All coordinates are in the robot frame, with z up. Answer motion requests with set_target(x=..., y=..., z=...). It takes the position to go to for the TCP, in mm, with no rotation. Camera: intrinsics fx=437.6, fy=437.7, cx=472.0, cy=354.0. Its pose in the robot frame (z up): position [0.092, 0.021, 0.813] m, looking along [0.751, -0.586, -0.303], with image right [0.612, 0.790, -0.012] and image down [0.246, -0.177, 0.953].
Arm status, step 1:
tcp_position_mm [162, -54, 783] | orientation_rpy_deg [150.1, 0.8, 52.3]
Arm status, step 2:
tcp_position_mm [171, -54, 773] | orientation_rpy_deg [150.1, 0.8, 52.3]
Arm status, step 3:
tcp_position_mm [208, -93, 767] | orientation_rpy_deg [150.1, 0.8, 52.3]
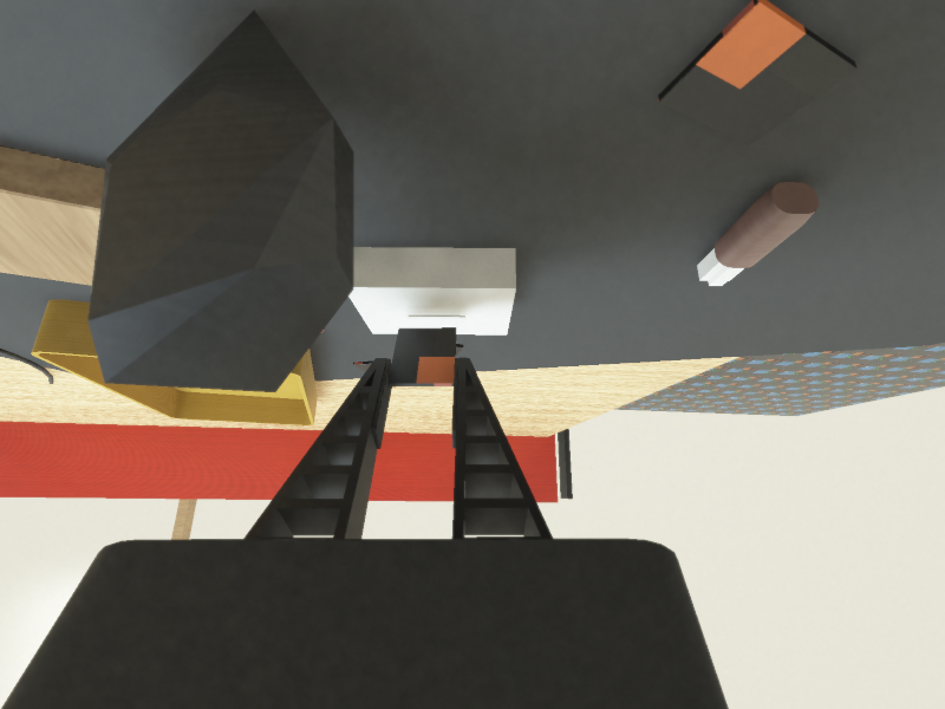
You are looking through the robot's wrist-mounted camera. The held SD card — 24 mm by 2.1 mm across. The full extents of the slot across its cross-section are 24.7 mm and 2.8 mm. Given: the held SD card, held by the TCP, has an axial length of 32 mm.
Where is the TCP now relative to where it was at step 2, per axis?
[37, -39, -6]
